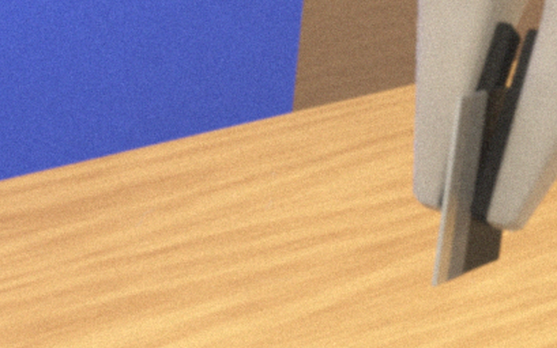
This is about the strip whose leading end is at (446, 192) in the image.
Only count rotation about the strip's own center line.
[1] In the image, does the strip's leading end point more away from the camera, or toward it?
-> Toward

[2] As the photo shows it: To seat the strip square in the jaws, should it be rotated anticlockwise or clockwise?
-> Clockwise
